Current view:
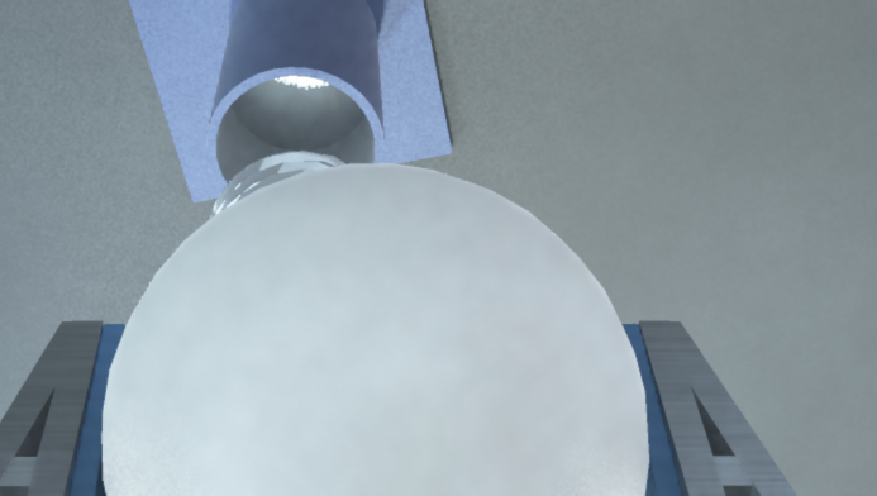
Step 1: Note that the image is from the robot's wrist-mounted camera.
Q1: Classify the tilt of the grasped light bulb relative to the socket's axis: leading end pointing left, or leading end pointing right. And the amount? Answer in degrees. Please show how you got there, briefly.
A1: Leading end at x=293, y=231
50 mm back along its center line: x=358, y=393
If it were straight, that would be at x=278, y=469
The difference has a component of 74.0 px right
At about 9.26 px/mm, that's 74.0 / 9.26 = 8.0 mm
Its rear end leans asin(8.0 / 50) = 9° that way, so its leading end points left
Final answer: 9° left

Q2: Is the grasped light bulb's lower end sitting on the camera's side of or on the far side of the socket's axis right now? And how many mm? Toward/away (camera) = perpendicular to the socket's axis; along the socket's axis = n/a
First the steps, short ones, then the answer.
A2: Leading end at x=293, y=231, socket at x=295, y=149
Gap along the axis ≈ 33.7 mm
Pushed straight in, it lands at x=300, y=129
Its miss has a component of 21.0 px towards the camera
Scale that way ≈ 5.23 px/mm
Offset = 21.0 / 5.23 = 4.0 mm
Final answer: 4.0 mm to the camera's side

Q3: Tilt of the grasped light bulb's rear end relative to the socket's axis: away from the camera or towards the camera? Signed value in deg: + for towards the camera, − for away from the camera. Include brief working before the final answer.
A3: Leading end at x=293, y=231
50 mm back along its center line: x=358, y=393
If it were straight, that would be at x=278, y=469
The difference has a component of 70.3 px towards the camera
At about 7.18 px/mm, that's 70.3 / 7.18 = 9.8 mm
Its rear end leans asin(9.8 / 50) = 11° that way, so its leading end points away from the camera
Final answer: 11

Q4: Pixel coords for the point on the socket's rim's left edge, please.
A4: x=215, y=144

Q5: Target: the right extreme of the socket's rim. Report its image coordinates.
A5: x=374, y=155
